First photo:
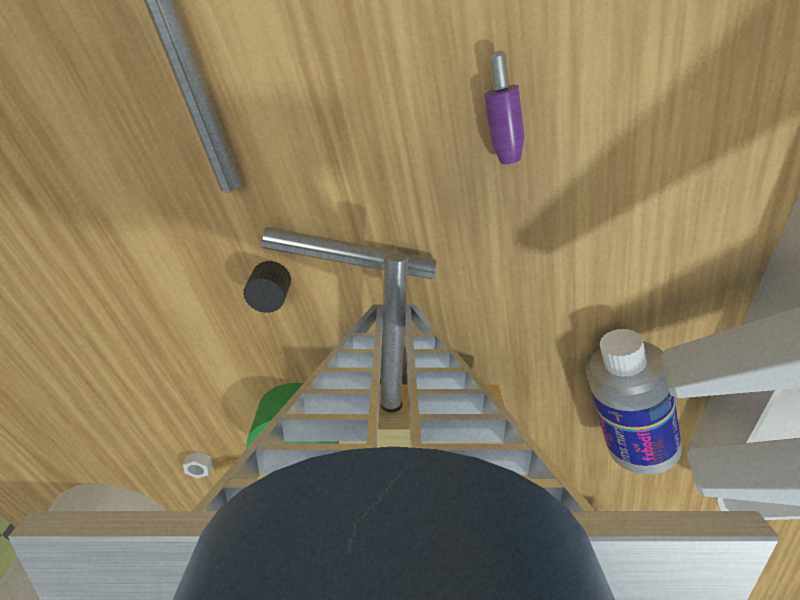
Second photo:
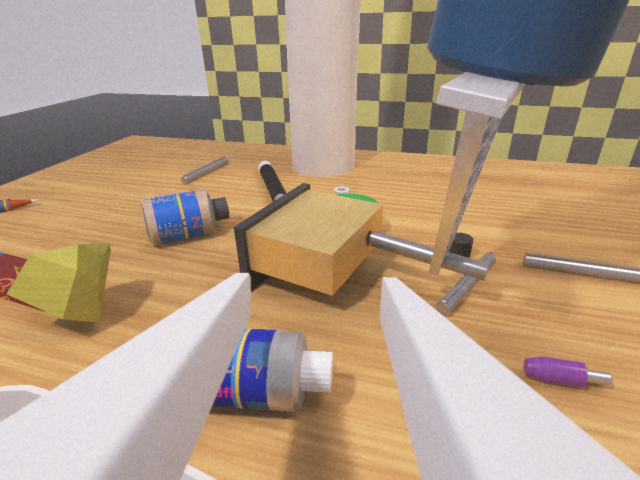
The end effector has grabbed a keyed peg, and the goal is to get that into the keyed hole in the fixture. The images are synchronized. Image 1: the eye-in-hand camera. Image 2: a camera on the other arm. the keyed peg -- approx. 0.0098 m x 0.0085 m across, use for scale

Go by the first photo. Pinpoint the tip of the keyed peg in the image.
[390, 402]
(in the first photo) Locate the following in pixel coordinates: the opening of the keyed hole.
[391, 404]
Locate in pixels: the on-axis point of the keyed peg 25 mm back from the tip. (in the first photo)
[392, 354]
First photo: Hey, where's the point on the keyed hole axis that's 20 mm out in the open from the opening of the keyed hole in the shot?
[391, 368]
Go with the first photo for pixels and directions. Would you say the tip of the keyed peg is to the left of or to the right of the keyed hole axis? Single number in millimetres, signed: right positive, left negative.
-0.4
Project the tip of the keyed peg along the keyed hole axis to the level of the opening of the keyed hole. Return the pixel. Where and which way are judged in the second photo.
[369, 236]
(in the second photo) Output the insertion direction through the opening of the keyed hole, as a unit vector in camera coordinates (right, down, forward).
[-0.87, -0.22, 0.44]
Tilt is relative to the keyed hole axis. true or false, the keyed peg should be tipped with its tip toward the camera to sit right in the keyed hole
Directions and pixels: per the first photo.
false
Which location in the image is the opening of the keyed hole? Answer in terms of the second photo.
[368, 237]
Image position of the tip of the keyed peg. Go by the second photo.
[371, 237]
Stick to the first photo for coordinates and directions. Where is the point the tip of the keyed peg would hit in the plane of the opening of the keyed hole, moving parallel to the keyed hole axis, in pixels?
[390, 405]
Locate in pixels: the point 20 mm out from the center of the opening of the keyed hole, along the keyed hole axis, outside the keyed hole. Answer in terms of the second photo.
[400, 245]
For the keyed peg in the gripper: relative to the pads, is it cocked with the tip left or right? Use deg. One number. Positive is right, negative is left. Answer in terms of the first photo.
-1.7
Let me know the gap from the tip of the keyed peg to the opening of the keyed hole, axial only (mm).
1.8
